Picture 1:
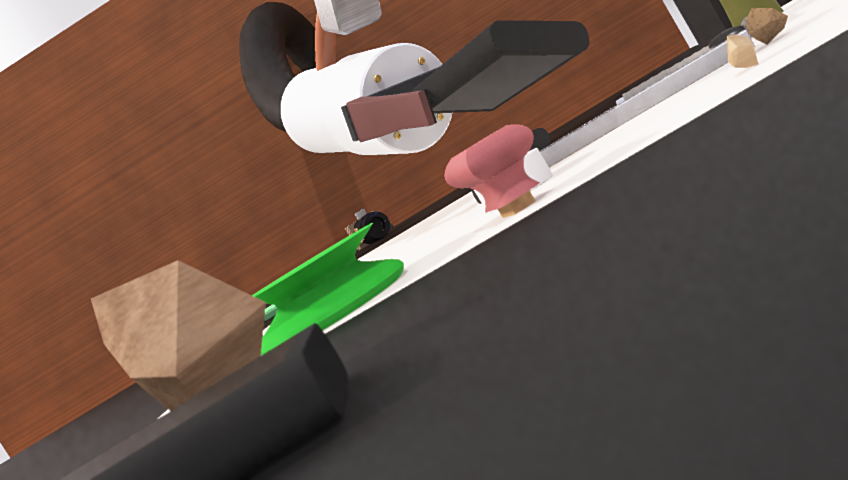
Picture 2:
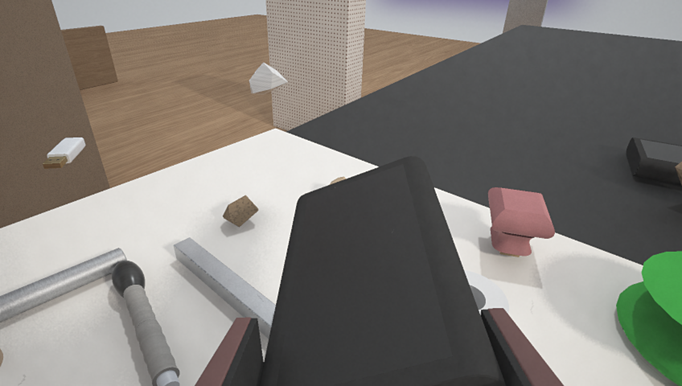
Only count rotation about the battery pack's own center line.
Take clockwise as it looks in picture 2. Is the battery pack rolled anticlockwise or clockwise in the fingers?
anticlockwise

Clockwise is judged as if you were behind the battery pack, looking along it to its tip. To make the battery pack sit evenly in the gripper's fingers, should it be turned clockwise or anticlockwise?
clockwise
